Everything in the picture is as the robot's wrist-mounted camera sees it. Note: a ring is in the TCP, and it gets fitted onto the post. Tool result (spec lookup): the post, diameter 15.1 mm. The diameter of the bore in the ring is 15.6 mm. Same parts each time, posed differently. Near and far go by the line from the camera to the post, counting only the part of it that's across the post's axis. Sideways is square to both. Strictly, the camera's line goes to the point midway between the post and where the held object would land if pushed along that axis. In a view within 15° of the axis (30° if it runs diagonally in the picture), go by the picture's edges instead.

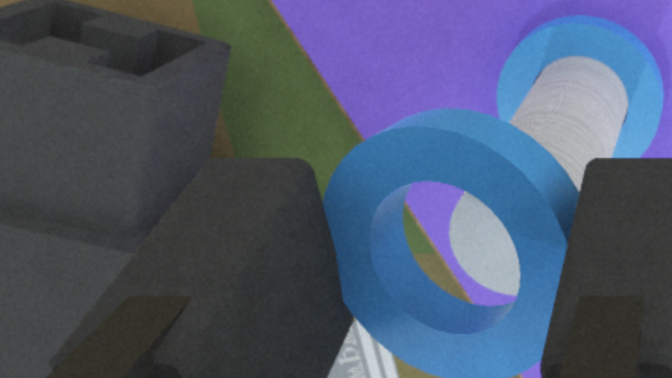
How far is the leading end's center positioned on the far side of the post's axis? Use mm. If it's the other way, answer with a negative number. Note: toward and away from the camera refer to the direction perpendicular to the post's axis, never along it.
-6.5
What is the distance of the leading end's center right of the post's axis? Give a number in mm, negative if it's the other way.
-4.0
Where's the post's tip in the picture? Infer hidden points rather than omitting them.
[515, 237]
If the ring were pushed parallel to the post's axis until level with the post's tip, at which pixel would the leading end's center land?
[507, 175]

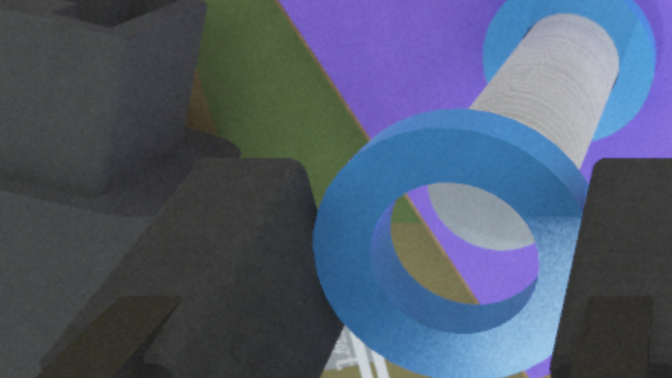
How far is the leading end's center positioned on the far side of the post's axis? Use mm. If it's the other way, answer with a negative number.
0.0
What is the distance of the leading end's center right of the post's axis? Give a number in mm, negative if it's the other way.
0.0
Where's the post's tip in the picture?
[496, 187]
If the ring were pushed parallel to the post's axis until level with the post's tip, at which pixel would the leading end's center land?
[496, 187]

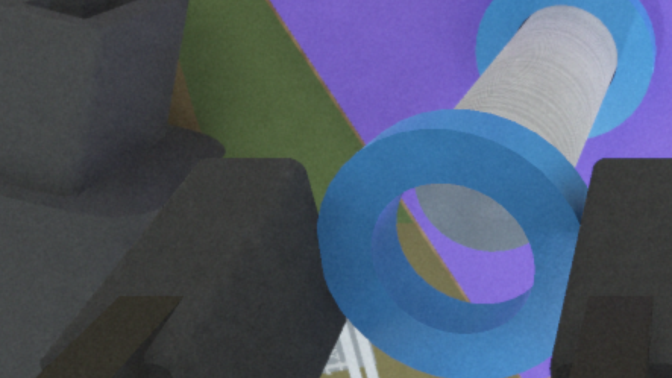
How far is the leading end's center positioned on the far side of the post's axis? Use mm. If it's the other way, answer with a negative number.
2.2
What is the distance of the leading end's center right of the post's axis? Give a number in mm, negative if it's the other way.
1.2
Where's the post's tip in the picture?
[487, 185]
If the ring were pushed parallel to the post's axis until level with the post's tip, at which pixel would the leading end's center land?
[488, 207]

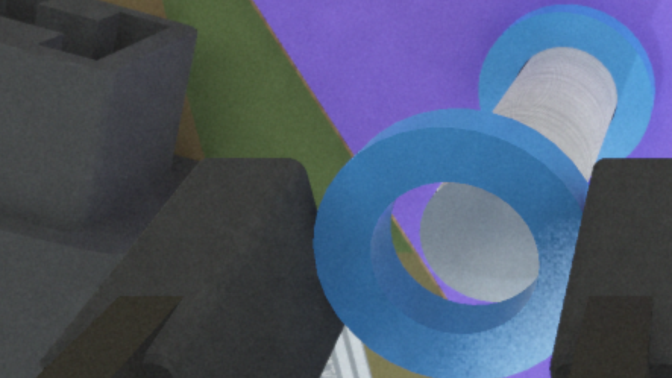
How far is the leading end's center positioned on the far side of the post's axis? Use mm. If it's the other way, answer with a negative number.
-3.5
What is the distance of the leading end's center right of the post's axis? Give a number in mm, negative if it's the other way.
-2.0
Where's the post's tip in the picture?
[491, 238]
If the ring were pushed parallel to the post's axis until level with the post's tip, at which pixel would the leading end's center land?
[487, 204]

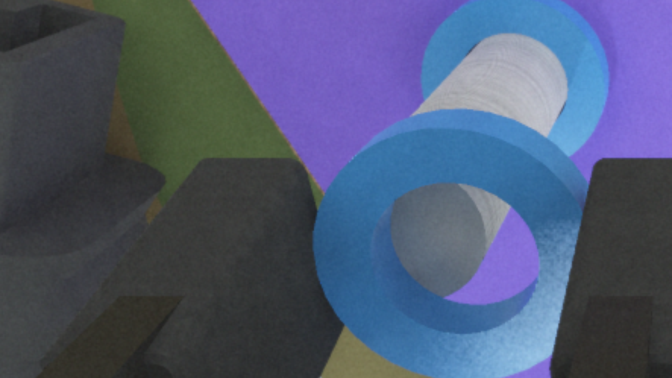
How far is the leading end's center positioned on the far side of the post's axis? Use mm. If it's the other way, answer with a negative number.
-3.5
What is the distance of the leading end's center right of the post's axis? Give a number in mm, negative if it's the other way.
5.0
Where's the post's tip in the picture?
[409, 234]
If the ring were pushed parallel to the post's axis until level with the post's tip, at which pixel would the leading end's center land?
[470, 233]

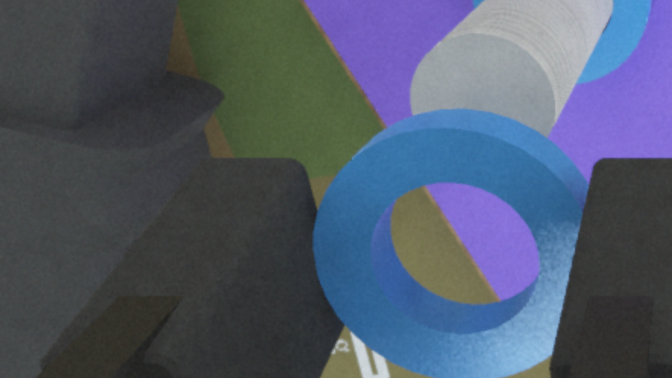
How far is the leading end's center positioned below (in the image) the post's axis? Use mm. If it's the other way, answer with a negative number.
10.1
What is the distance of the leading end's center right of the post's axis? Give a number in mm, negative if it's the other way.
0.3
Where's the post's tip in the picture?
[482, 103]
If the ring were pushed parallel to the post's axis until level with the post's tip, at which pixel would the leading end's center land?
[493, 192]

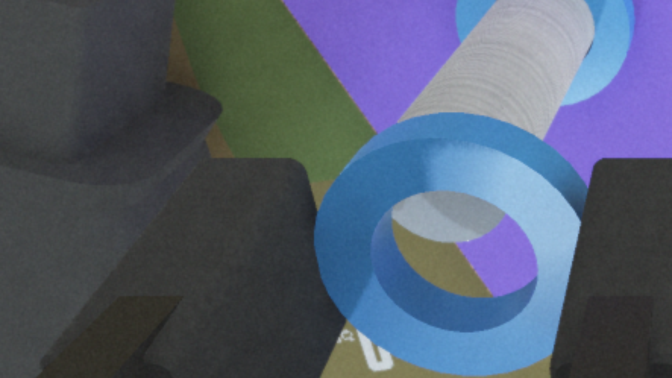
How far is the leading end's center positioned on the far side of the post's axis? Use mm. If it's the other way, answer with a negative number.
-3.3
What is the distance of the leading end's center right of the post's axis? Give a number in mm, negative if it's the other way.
5.1
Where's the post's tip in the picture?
[441, 182]
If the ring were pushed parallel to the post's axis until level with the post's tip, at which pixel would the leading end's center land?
[497, 183]

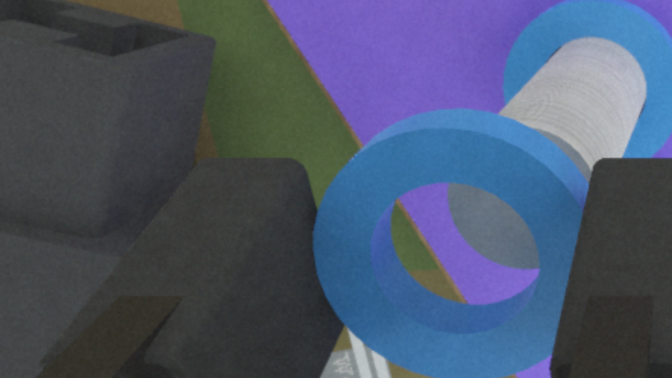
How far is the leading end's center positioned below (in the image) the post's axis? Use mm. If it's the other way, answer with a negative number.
2.7
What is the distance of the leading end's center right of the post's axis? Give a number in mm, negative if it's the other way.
-4.7
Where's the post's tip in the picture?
[523, 199]
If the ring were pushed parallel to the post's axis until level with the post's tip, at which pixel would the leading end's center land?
[477, 224]
